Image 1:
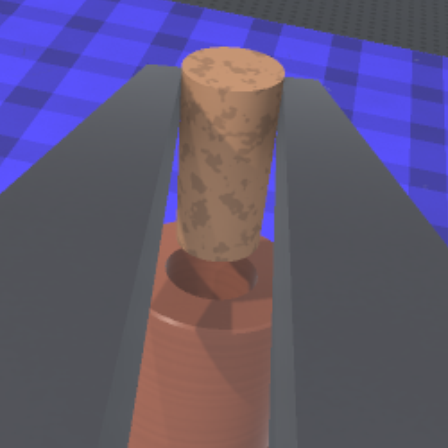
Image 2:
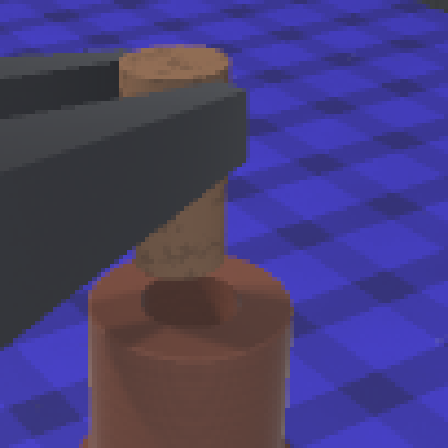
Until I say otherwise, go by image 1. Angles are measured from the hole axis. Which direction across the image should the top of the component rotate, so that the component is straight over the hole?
Right
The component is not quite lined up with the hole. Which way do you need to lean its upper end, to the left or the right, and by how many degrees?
To the right, 4°
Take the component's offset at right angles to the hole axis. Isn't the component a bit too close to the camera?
Yes
